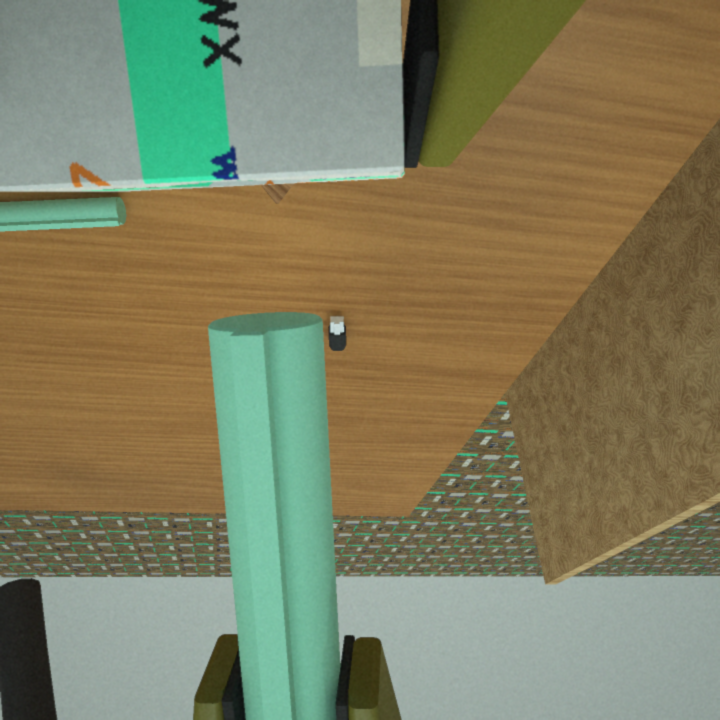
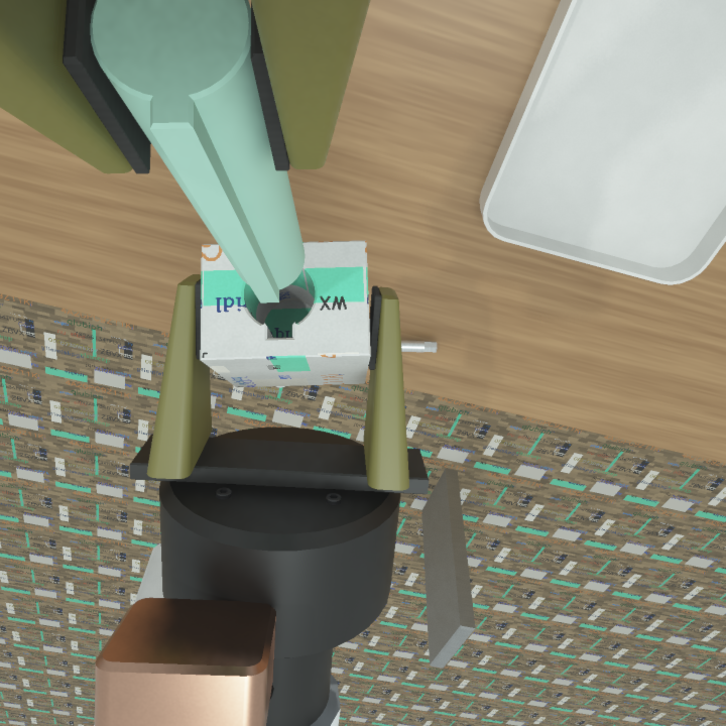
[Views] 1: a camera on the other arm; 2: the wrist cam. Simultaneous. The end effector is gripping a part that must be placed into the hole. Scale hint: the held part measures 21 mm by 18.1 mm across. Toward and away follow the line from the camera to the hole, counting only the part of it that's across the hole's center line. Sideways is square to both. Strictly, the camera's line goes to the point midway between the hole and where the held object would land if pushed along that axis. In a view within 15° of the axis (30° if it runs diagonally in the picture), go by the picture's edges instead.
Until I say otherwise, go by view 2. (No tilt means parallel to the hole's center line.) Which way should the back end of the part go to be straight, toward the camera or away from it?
Away from the camera, by 3°.

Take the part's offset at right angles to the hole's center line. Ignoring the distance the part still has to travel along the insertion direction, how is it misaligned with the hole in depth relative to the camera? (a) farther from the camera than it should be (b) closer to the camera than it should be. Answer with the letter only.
a

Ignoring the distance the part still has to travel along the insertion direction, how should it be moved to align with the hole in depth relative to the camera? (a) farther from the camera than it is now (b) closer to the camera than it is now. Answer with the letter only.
b
